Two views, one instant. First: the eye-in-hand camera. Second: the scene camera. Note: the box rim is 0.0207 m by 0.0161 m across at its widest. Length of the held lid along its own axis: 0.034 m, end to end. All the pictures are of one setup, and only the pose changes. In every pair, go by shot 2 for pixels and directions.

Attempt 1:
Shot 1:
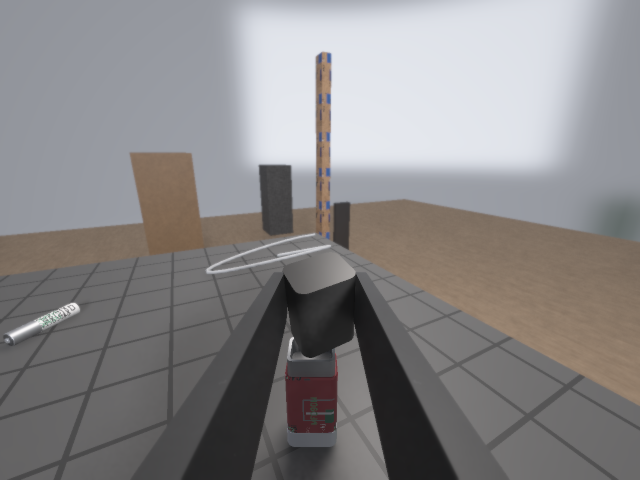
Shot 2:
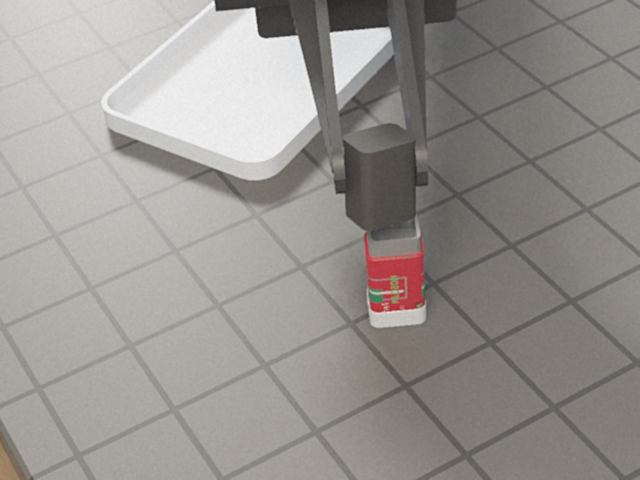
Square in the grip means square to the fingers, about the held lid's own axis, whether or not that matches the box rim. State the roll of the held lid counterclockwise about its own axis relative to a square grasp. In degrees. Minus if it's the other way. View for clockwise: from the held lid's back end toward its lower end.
26
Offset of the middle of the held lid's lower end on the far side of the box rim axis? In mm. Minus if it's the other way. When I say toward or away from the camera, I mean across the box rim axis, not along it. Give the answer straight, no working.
-1.0
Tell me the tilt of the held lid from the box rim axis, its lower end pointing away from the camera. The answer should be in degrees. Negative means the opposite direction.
-13
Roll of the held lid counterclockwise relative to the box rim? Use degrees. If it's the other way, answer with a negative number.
26
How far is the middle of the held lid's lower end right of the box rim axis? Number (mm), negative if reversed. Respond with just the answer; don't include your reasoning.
-4.6

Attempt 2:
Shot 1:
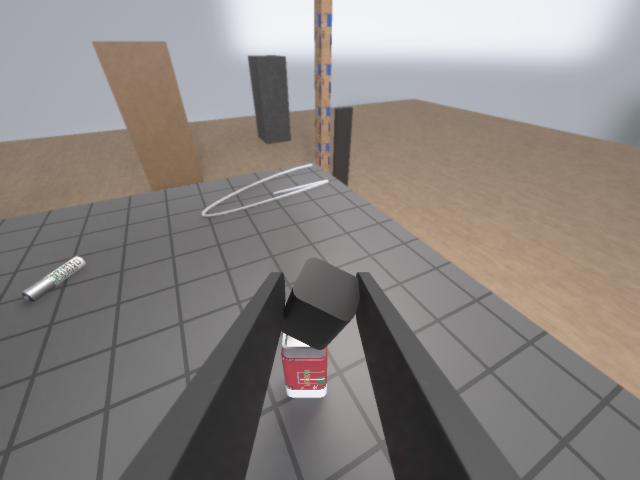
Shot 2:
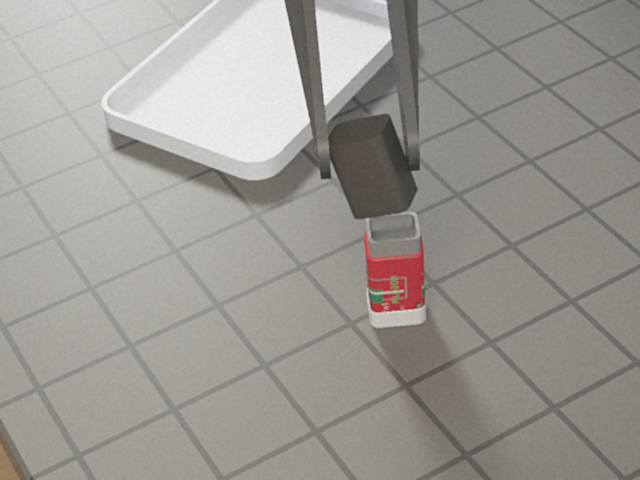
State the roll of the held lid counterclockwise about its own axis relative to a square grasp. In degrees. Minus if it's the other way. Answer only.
-21
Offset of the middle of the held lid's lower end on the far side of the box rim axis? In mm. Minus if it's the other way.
1.6
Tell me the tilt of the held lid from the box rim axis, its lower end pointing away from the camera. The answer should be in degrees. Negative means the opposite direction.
-13
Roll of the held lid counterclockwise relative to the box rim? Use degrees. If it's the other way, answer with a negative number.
-19
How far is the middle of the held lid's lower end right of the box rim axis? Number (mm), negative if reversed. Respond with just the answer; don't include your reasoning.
-2.3

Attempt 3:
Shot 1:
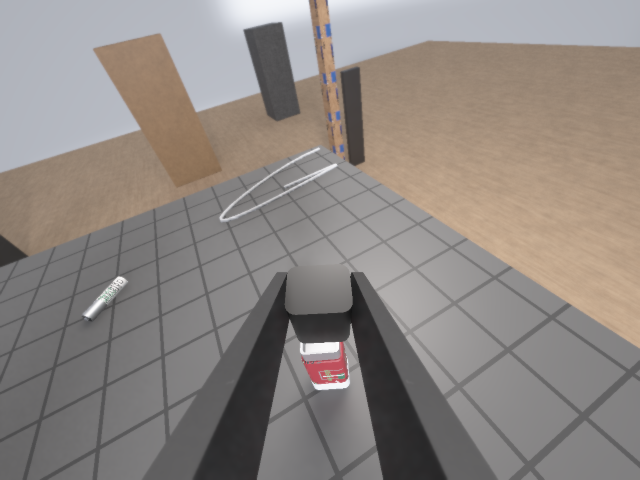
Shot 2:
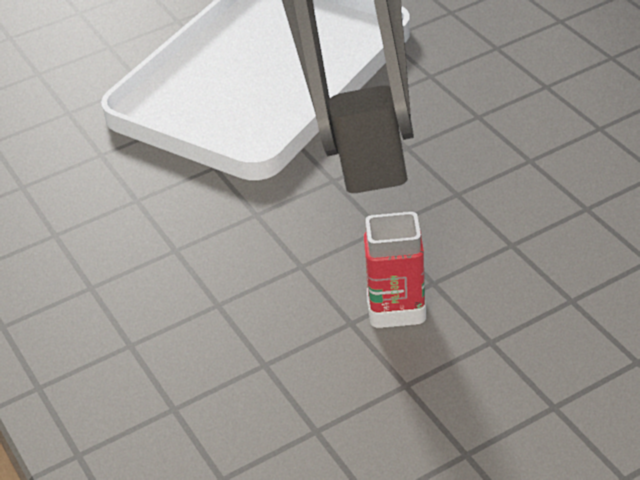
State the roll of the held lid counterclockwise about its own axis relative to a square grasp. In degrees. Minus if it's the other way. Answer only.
2
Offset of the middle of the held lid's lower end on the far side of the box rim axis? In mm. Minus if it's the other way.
3.6
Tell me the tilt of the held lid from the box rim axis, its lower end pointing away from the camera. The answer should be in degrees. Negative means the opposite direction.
-10
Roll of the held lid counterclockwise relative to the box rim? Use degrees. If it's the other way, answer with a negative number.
0
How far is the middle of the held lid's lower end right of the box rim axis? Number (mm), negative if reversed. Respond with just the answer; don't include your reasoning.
-5.7

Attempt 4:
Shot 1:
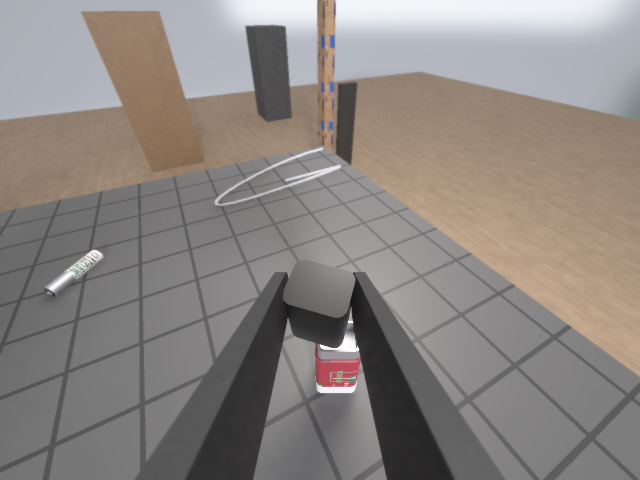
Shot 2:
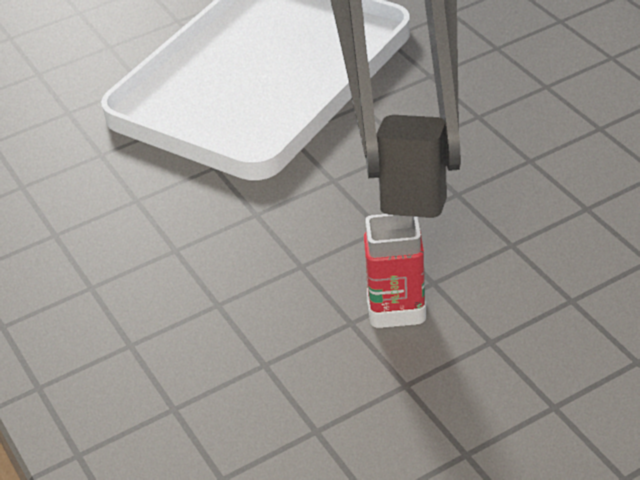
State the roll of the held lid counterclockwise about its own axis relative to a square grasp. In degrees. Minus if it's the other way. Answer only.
-17
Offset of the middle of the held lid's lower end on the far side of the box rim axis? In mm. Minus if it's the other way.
0.5
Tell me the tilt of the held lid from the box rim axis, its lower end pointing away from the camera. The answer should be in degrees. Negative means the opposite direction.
-10
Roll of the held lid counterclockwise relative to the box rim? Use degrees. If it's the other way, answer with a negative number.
-17
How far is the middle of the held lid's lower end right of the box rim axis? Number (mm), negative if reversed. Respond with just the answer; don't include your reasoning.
8.6

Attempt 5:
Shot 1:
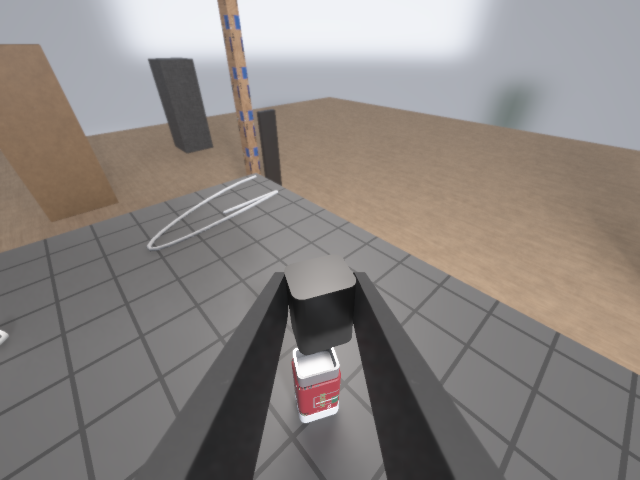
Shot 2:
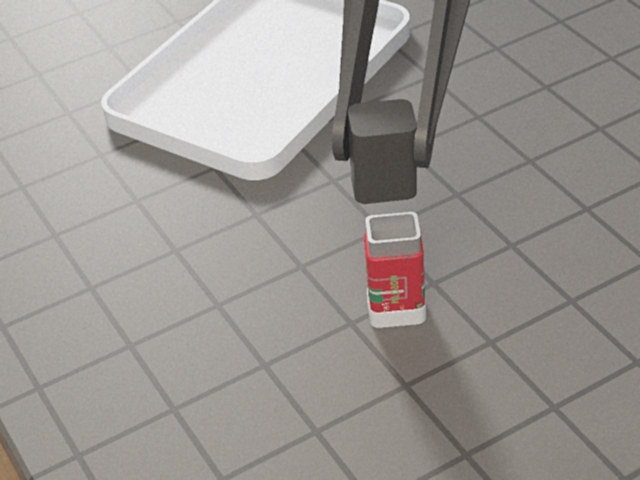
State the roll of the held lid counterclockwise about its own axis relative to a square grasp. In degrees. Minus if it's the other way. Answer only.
19
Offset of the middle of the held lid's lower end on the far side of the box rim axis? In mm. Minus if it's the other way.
-0.1
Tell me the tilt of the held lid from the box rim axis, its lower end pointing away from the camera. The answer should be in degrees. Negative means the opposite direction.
1
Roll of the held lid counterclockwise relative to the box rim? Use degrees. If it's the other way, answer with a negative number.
3
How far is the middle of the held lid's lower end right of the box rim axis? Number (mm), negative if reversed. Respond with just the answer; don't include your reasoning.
-2.8
